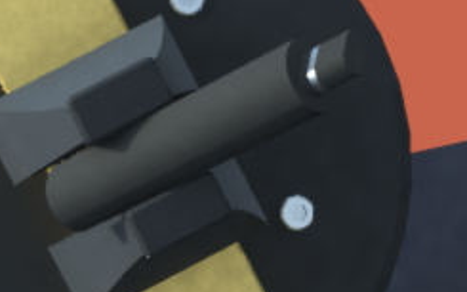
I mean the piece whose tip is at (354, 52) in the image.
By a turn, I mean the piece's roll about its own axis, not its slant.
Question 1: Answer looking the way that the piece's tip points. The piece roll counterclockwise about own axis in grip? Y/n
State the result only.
No

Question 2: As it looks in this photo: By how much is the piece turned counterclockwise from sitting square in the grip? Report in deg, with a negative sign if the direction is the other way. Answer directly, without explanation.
+32

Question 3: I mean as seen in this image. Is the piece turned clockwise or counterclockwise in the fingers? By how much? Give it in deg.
32 degrees counterclockwise

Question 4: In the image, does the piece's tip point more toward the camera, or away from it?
Toward

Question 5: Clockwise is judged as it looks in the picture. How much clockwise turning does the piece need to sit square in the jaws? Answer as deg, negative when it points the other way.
+32
